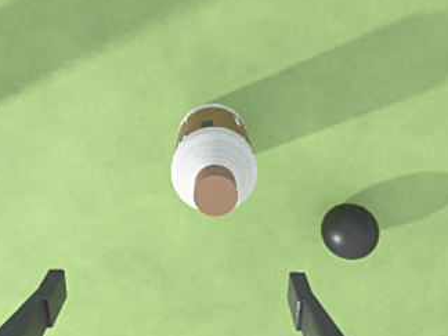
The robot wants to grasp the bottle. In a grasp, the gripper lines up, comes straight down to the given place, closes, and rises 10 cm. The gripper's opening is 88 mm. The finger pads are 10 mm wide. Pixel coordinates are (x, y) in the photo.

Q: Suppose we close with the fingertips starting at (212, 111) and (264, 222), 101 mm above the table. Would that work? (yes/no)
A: no
